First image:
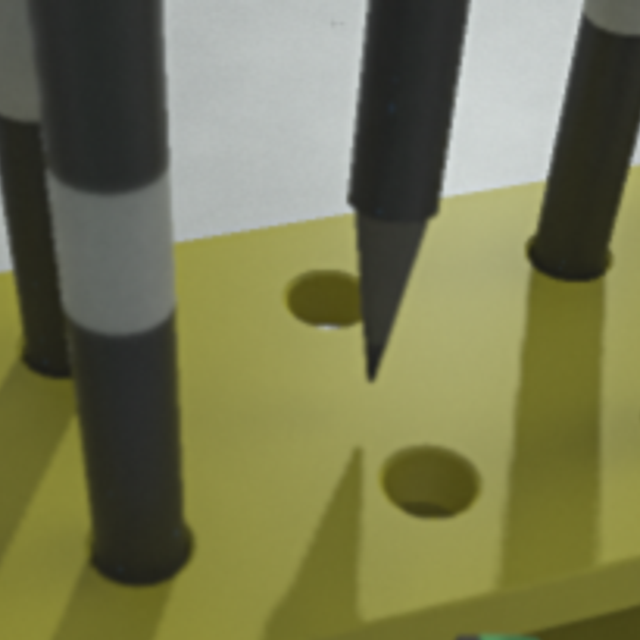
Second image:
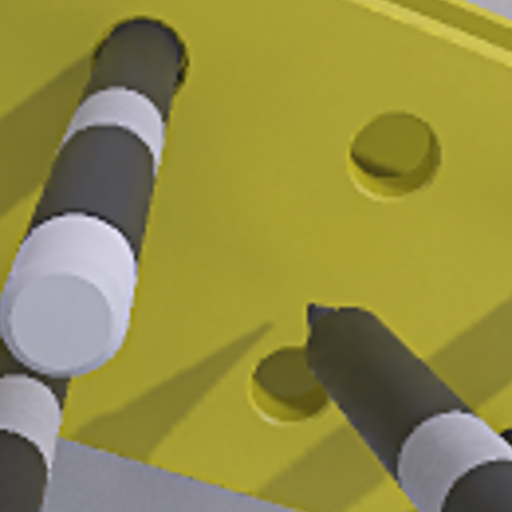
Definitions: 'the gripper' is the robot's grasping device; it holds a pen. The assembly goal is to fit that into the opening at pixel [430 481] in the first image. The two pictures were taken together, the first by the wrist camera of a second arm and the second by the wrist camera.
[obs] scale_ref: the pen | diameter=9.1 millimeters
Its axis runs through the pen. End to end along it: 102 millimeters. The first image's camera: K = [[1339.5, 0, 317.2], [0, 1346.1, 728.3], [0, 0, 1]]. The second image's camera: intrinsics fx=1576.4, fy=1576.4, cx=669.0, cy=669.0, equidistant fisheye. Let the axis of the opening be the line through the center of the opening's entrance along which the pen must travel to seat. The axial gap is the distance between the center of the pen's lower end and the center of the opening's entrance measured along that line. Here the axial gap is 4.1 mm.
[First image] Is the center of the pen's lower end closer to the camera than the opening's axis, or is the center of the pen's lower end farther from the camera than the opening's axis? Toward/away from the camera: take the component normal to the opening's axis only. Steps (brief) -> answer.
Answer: The first image: leading end at (370, 380), opening at (430, 481)
The second image: leading end at (310, 307), opening at (291, 387)
Let g be the gap along the axis, d the offset away from the first image's camera, and s the offset to the right in the first image
s ≈ -7.6 mm
In the first image it looks 9.4 mm out along the axis: 0.72 g + 0.69 d + 0.03 s = 9.4
In the second image it looks -9.1 mm out along the axis: 0.42 g - 0.57 d + 0.71 s = -9.1
Solving: g = 4.2 mm, d = 9.6 mm
So: farther

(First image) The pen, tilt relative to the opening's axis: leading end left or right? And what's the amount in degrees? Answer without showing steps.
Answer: left, 1°

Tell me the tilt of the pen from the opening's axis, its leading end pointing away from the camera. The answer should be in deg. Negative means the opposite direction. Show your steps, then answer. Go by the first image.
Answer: If it were straight, the pen would be seen about 50° from end-on
It's seen about 63° from end-on
Its rear end leans 63 - 50 = 13° farther from the camera, so its leading end points closer to the camera
So: -13

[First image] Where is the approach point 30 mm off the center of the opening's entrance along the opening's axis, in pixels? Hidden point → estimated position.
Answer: (472, 226)

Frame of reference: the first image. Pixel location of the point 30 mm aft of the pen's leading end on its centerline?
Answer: (409, 78)

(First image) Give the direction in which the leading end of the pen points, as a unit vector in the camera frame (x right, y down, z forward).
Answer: [-0.09, 0.74, 0.67]

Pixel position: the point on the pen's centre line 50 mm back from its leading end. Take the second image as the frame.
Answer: (430, 441)

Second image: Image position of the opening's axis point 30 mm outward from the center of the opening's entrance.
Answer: (299, 508)

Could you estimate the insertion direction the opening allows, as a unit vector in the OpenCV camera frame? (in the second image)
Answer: [-0.23, -0.57, 0.79]

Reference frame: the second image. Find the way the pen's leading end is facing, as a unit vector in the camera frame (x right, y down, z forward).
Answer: [-0.41, -0.44, 0.80]

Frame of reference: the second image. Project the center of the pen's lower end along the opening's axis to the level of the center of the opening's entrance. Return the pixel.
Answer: (309, 294)

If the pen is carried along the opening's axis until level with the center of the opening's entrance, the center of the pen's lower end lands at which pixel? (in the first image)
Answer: (367, 410)

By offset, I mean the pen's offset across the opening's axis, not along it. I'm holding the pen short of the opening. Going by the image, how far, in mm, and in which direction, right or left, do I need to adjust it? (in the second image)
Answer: 2.9 mm, left

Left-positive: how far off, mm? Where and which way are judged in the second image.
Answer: -2.9 mm
